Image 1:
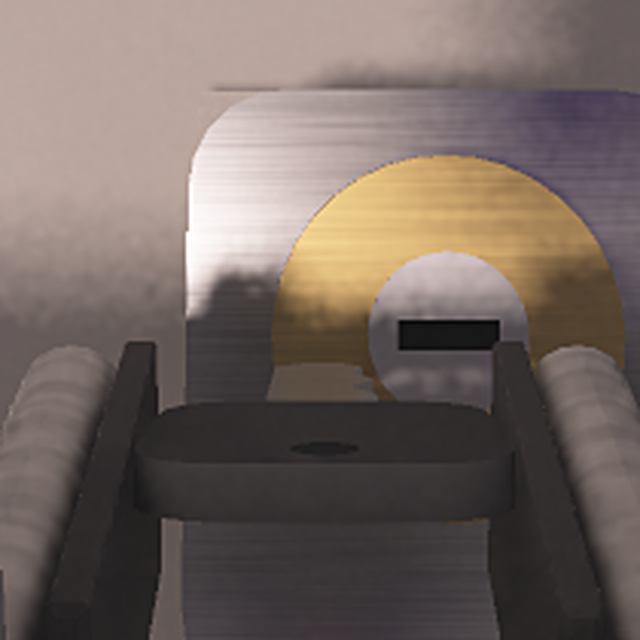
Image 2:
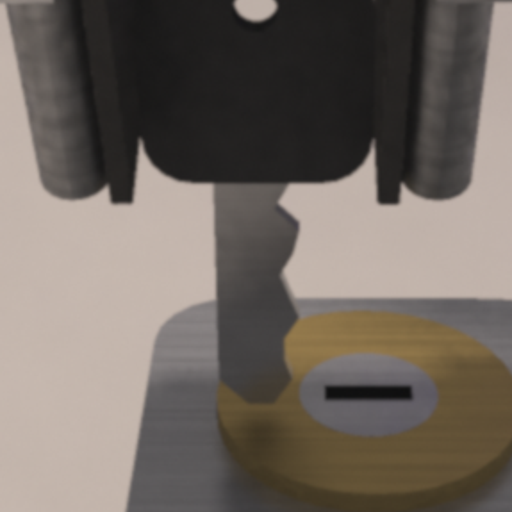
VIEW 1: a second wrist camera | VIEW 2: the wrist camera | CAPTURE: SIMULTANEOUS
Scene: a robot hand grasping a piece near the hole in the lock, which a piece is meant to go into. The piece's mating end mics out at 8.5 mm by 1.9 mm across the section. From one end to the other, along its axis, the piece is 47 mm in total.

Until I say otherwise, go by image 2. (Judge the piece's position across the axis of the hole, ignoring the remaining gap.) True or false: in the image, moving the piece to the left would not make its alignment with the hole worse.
False
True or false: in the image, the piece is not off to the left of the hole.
False
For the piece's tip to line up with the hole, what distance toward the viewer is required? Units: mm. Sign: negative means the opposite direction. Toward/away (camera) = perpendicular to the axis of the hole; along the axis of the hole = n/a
-3
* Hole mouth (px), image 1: [448, 334]
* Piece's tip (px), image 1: [324, 373]
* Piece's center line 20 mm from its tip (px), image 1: [324, 410]
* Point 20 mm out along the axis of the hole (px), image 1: [472, 363]
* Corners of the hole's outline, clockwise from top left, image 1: [397, 319], [499, 319], [500, 350], [397, 350]
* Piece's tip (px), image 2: [261, 398]
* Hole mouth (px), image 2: [368, 393]
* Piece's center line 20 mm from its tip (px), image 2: [258, 226]
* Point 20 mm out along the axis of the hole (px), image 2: [371, 225]
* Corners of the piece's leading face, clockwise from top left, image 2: [249, 392], [273, 392], [273, 403], [248, 403]
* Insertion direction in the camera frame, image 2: [0.01, 0.92, 0.39]
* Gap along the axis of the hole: 2 mm
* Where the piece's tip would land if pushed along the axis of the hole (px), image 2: [261, 411]
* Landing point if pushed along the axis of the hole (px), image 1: [324, 371]
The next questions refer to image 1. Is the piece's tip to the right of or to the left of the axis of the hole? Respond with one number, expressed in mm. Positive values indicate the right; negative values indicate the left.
-11
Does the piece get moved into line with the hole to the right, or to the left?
right
